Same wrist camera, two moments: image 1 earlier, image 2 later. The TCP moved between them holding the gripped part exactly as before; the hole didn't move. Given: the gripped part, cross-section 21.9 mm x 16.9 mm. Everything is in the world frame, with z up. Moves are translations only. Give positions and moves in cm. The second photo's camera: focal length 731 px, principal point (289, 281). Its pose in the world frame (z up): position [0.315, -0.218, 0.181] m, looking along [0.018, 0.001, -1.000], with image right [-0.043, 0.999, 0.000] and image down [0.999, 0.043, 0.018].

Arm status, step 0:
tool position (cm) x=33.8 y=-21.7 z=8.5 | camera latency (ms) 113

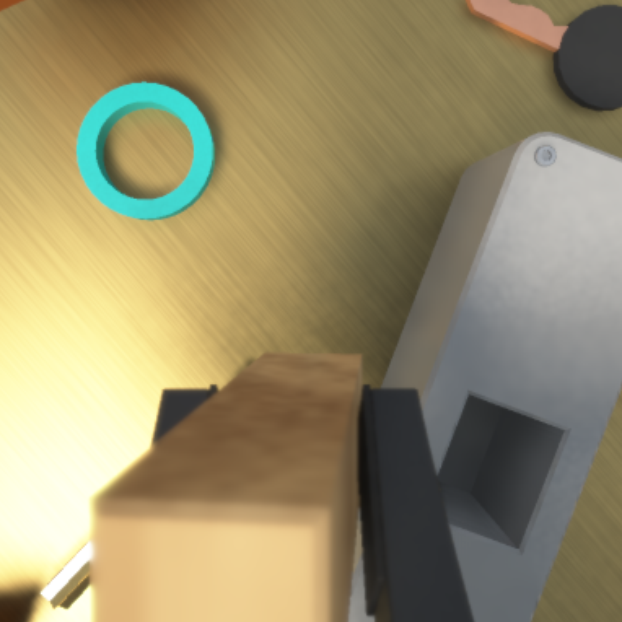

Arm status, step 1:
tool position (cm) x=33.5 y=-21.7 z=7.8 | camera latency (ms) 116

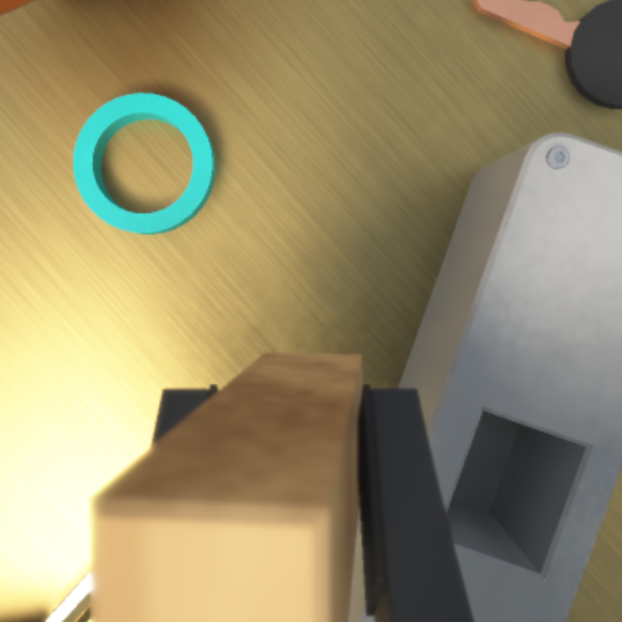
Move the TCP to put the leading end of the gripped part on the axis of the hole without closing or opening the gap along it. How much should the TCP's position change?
x=1.6 y=3.9 z=0.0
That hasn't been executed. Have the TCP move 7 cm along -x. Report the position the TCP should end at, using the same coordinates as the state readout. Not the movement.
x=26.5 y=-21.7 z=7.8
